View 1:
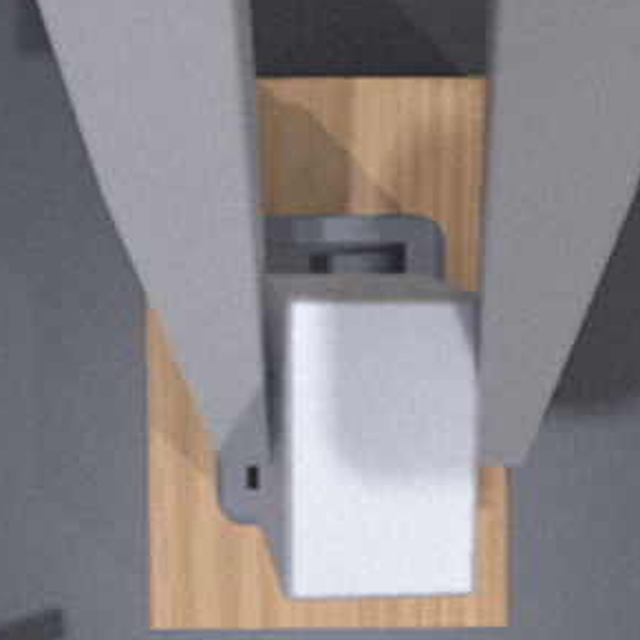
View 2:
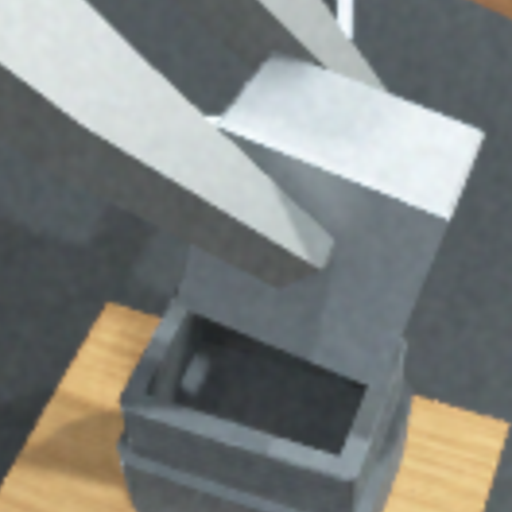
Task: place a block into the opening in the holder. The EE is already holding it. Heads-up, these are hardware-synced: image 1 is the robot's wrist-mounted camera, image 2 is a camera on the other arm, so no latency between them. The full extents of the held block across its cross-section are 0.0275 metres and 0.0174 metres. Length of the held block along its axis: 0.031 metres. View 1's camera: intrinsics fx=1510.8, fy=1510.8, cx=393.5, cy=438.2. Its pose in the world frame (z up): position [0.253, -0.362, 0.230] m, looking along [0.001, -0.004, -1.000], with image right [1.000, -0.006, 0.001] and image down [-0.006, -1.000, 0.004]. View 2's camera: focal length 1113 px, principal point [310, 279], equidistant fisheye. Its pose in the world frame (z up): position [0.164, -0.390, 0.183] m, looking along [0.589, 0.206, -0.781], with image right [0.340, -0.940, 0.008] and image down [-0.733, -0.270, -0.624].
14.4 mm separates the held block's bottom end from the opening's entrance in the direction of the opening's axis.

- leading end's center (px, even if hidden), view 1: [339, 401]
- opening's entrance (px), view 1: [326, 365]
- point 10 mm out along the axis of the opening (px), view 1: [322, 361]
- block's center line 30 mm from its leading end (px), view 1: [382, 449]
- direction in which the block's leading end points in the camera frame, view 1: [-0.16, -0.16, 0.97]
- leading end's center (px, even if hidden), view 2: [299, 306]
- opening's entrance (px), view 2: [264, 370]
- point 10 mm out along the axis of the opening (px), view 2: [262, 329]
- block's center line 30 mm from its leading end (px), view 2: [354, 130]
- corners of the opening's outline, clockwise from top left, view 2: [196, 292], [383, 347], [339, 456], [143, 393]
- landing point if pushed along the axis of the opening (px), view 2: [299, 368]
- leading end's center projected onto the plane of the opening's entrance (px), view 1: [343, 404]

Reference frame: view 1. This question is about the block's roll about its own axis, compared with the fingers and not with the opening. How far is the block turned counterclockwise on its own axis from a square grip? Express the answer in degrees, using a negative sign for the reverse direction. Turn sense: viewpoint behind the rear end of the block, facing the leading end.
-0.8

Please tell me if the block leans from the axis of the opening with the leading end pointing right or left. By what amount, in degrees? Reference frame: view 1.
left, 9.3 degrees

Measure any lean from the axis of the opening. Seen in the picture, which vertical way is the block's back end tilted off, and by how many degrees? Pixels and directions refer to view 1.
Down, 9.2°

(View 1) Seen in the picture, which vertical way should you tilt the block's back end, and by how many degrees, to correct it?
Up, 9.2°

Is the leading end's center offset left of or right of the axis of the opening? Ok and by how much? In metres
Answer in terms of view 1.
right, 0.0021 m

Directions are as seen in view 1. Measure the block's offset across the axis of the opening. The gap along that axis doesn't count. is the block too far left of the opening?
no

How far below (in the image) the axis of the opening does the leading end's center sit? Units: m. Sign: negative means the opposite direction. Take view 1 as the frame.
0.0045

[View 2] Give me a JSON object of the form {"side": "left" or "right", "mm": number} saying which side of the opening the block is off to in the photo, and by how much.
{"side": "right", "mm": 5.0}

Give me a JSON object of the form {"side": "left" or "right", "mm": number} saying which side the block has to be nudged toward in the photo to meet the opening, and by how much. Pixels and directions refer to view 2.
{"side": "left", "mm": 5.0}
